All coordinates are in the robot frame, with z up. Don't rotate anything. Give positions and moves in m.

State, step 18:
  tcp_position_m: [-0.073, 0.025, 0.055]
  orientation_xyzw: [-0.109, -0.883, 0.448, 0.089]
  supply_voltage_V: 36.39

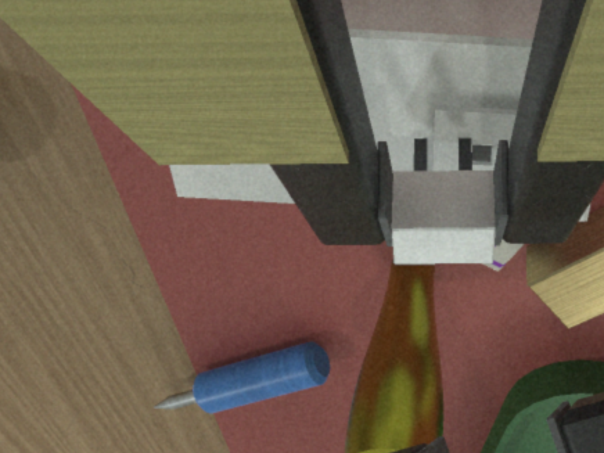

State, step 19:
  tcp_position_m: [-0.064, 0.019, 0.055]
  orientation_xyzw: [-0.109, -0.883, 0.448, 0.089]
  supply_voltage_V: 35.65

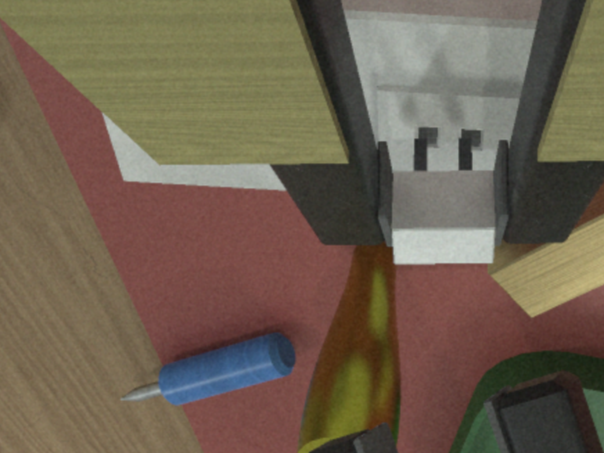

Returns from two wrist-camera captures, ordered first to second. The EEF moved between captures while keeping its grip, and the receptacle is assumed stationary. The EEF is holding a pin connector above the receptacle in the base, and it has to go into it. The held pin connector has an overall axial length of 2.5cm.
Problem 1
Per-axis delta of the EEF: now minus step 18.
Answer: [0.009, -0.006, 0.000]
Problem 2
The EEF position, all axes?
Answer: [-0.064, 0.019, 0.055]
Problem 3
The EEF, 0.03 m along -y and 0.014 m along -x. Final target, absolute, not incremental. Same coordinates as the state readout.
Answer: [-0.078, -0.011, 0.055]
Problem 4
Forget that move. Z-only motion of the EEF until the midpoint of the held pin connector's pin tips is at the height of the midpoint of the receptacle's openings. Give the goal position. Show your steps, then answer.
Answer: Now at [-0.064, 0.019, 0.055]
Move by [0.000, 0.000, -0.002]
x: -0.064 + 0.000 = -0.064
y: 0.019 + 0.000 = 0.019
z: 0.055 - 0.002 = 0.053
Final answer: [-0.064, 0.019, 0.053]
